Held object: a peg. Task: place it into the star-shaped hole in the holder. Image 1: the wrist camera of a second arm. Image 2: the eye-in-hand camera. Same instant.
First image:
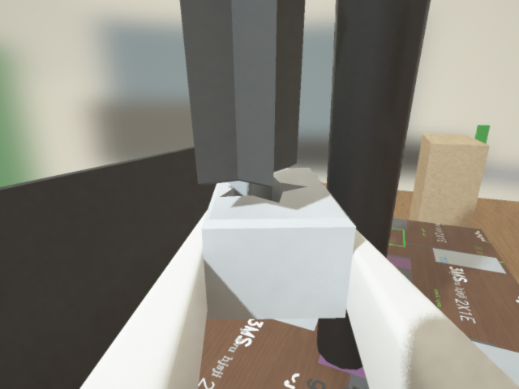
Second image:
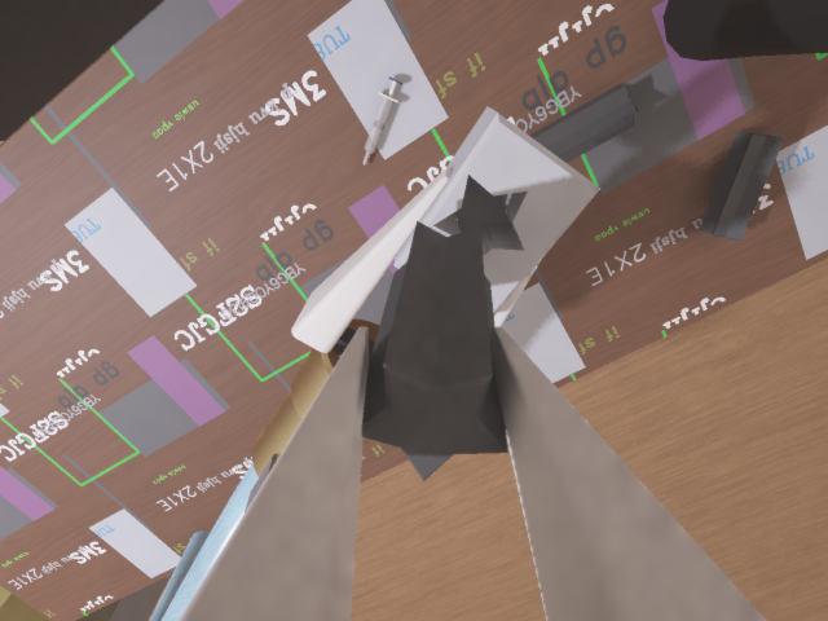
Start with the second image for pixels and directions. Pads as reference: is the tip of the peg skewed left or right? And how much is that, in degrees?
right, 7 deg
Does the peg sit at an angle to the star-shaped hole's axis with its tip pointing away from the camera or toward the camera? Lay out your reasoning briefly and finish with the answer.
Tip at [443, 262]
50 mm back along its center line: [438, 329]
If it were straight, that would be at [447, 319]
The difference has a component of 8.9 px away from the camera
At about 2.88 px/mm, that's 8.9 / 2.88 = 3.1 mm
Its back end leans asin(3.1 / 50) = 4° that way, so its tip points toward the camera
Answer: toward
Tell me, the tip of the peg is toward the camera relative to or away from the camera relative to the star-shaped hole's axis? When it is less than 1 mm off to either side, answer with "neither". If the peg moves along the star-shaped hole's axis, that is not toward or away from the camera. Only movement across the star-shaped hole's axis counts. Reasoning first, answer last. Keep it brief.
The second image: tip at [443, 262], star-shaped hole at [484, 223]
The first image: tip at [243, 170], star-shaped hole at [260, 187]
Let g be the gap along the axis, d the offset away from the second image's camera, and s the offset to the right in the second image
s ≈ -18.7 mm
In the second image it looks 8.6 mm out along the axis: 0.29 g + 0.94 d + 0.15 s = 8.6
In the first image it looks 6.1 mm out along the axis: 0.95 g - 0.2 d + 0.23 s = 6.1
Solving: g = 12.7 mm, d = 8.2 mm
Answer: away
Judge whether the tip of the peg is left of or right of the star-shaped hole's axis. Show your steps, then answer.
Tip at [443, 262], star-shaped hole at [484, 223]
Gap along the axis ≈ 12.6 mm
Pushed straight in, it lands at [443, 251]
Its miss has a component of 45.7 px left
Scale that way ≈ 2.44 px/mm
Offset = 45.7 / 2.44 = 18.7 mm
Answer: left
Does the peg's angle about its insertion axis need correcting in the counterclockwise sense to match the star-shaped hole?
No.
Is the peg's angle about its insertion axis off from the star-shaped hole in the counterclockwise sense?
Yes.
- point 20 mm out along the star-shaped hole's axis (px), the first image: [260, 141]
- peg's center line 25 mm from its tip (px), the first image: [240, 99]
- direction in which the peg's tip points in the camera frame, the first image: [0.01, 0.90, 0.44]
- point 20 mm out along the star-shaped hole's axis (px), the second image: [489, 238]
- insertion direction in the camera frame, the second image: [0.05, -0.46, 0.89]
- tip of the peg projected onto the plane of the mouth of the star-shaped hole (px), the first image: [243, 202]
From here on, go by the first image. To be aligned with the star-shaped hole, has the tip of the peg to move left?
no
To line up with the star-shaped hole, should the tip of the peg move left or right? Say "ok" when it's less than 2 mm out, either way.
right
